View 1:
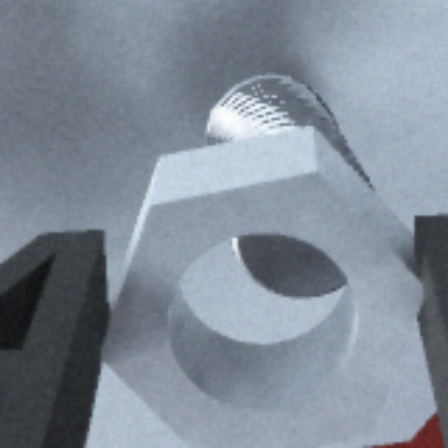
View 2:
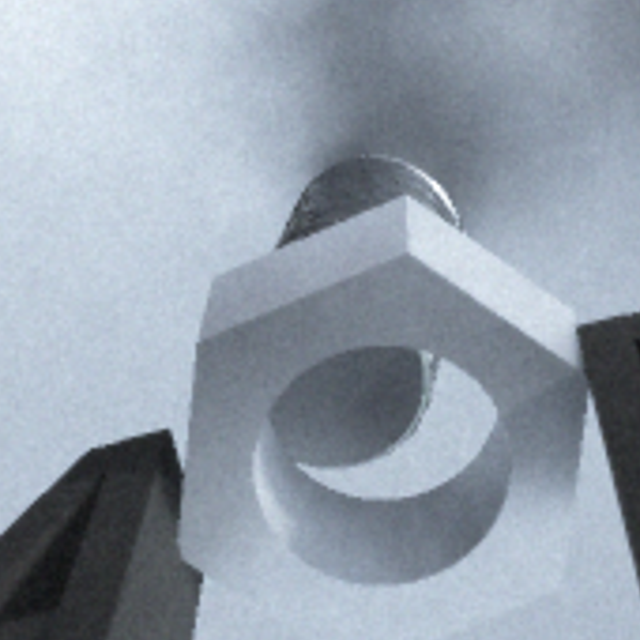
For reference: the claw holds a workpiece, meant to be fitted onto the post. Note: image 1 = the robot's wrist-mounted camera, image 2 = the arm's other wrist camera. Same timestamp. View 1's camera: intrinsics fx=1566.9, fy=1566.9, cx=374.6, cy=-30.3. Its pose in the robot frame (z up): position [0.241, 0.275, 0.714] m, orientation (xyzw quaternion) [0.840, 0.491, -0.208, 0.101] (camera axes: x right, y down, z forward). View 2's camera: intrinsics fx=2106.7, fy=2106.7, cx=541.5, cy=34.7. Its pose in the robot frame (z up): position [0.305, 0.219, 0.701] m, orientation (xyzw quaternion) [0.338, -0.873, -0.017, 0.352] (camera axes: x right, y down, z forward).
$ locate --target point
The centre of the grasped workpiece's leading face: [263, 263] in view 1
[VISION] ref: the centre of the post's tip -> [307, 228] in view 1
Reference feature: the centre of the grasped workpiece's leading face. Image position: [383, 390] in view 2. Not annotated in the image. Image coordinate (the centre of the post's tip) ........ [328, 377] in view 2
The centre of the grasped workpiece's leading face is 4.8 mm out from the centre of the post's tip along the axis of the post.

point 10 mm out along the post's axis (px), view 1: [327, 279]
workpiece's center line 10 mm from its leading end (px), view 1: [263, 321]
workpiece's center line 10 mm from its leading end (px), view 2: [383, 465]
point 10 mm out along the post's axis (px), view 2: [301, 453]
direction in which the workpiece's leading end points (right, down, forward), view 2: [-0.07, -0.21, 0.98]
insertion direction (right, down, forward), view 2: [0.04, -0.24, 0.97]
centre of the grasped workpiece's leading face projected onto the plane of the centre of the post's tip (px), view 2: [393, 355]
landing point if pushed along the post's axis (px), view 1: [255, 239]

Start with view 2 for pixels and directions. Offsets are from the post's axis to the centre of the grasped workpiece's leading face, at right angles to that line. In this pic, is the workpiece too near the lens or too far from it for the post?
Too near

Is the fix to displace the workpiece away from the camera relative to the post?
Yes

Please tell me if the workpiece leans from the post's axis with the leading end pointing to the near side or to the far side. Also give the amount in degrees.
far side, 4°

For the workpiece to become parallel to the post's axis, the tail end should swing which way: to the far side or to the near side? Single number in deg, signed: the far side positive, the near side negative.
4

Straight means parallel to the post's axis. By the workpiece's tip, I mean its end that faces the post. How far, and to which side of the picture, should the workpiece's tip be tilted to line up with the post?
5° to the right

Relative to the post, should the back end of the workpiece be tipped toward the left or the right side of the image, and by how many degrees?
Toward the left side, 5 degrees
